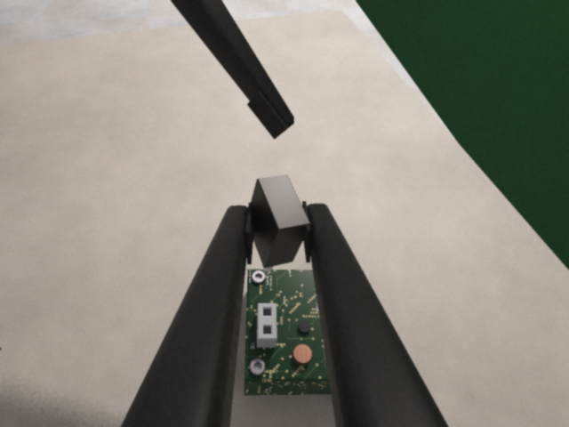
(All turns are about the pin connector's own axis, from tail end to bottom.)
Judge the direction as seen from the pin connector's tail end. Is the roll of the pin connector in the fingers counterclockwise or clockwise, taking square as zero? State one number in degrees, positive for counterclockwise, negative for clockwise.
+19

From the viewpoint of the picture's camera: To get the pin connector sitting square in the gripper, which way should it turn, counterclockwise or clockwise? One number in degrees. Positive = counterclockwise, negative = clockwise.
-19
